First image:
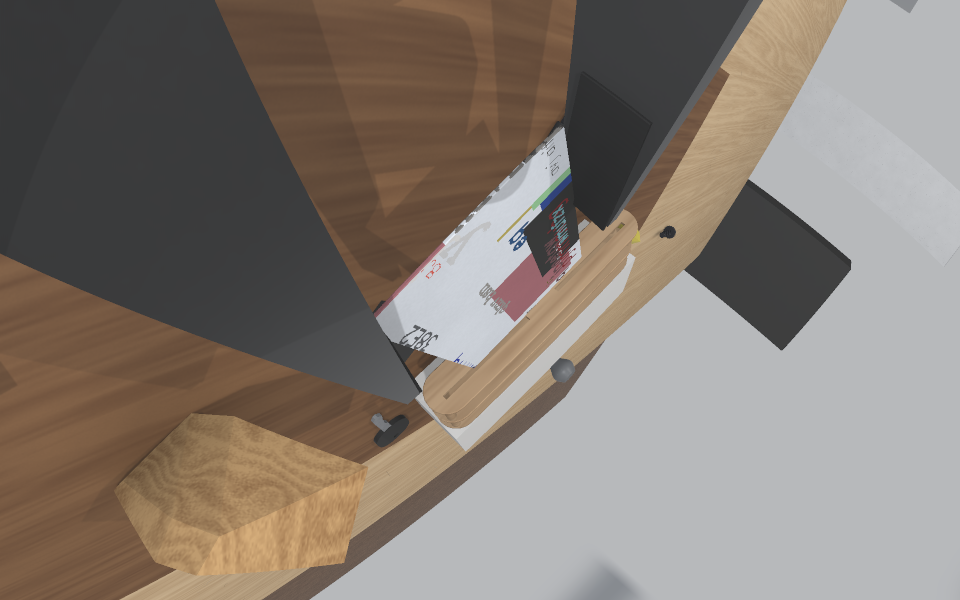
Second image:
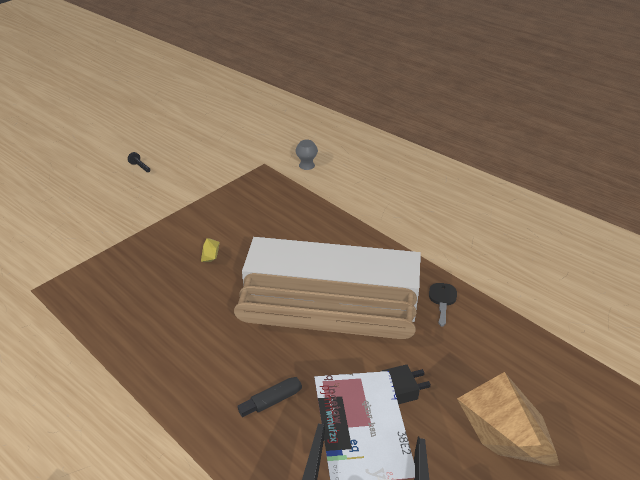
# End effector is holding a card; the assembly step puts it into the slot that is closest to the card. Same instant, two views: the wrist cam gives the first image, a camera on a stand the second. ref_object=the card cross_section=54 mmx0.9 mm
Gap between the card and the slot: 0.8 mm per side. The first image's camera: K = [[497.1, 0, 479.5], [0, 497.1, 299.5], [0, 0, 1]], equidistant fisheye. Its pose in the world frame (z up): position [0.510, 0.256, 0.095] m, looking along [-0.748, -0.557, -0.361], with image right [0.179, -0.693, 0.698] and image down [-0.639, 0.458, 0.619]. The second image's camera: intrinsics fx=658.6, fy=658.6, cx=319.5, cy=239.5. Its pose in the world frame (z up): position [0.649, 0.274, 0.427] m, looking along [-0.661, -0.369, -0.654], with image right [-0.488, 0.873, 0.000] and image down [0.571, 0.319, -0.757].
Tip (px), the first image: [527, 311]
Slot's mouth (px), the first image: [487, 356]
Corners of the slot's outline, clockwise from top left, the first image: [442, 395], [526, 315], [530, 319], [446, 399]
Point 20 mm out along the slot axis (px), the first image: [484, 341]
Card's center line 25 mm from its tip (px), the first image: [516, 296]
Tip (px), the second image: [352, 374]
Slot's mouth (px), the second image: [370, 325]
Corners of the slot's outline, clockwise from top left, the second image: [336, 320], [405, 327], [405, 329], [336, 322]
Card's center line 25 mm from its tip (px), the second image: [357, 402]
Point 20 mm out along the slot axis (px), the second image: [368, 344]
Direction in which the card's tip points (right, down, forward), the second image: [-0.12, -0.61, 0.79]
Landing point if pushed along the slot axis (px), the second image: [360, 309]
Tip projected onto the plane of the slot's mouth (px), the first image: [526, 367]

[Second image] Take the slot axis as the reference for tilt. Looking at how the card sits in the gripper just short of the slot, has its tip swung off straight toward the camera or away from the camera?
Its tip has swung 4° away from the camera.

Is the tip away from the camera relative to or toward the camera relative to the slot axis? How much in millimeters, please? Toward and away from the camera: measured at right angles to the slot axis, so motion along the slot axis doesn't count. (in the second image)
Toward, 17 mm

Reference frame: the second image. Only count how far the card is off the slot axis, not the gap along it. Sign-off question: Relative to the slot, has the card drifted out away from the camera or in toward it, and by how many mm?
In toward the camera, 17 mm

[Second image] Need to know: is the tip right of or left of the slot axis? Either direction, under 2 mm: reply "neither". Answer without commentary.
Left

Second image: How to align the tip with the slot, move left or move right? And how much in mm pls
Right, 10 mm

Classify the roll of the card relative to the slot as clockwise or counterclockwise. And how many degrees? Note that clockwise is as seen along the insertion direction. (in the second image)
Clockwise, 2°

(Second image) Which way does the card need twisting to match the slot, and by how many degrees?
Counterclockwise, 2°

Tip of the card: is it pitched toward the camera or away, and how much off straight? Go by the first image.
Away, 12°

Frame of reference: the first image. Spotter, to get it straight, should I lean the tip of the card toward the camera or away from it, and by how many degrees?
Toward the camera, 12°
